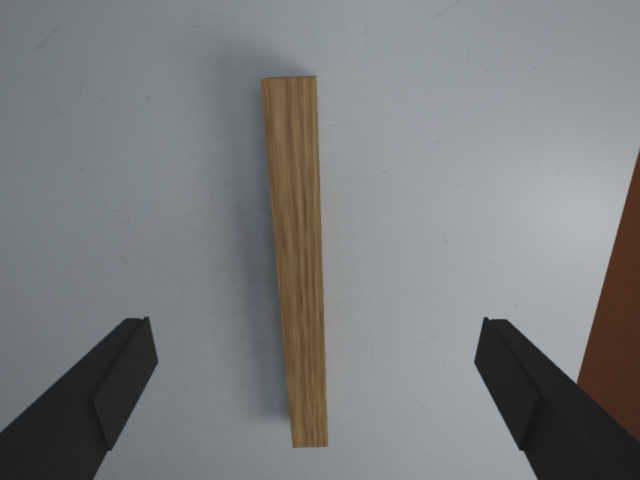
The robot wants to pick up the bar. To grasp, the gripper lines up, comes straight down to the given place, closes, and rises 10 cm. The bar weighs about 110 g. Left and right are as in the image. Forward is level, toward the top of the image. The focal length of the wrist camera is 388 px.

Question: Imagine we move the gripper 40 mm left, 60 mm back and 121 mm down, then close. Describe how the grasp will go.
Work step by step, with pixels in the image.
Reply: Open fingertips: (180, 291) and (328, 291)
Their height above the table: 15 mm
Way in: clear.
The fingers overlap it by 12 mm from their tips.
Width at the pads: 26 mm
Once gripped, the pads press on it head-on.
Weight: about 110 g
Center of mass: (302, 292), 2 mm horizontally from the middle of where it's gripped
The pads can hold that.
Answer: It's held firmly, and lifts cleanly.
